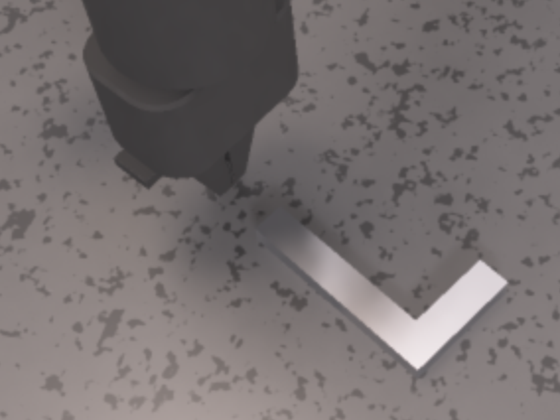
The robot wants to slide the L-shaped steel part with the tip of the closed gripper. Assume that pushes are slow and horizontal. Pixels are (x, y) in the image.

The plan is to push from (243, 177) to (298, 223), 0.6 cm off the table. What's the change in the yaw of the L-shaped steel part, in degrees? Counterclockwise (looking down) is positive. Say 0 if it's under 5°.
0
